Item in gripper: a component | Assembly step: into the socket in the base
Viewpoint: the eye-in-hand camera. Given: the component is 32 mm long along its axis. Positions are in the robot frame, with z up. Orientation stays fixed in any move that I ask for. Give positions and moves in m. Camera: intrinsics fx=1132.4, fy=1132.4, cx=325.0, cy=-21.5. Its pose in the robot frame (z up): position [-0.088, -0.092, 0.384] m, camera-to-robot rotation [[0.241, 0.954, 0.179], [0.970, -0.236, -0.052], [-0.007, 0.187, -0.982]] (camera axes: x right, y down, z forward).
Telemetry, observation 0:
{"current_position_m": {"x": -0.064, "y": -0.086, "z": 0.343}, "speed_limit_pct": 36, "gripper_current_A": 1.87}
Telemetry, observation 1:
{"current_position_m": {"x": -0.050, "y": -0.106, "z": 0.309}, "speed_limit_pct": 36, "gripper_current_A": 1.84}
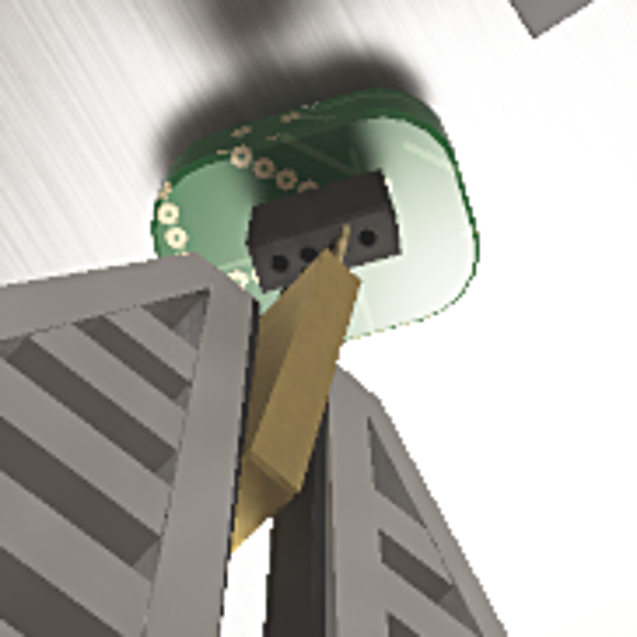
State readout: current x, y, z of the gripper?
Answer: {"x": -0.050, "y": -0.106, "z": 0.309}
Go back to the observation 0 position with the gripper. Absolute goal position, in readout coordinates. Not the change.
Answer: {"x": -0.064, "y": -0.086, "z": 0.343}
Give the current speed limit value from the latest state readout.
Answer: 36%
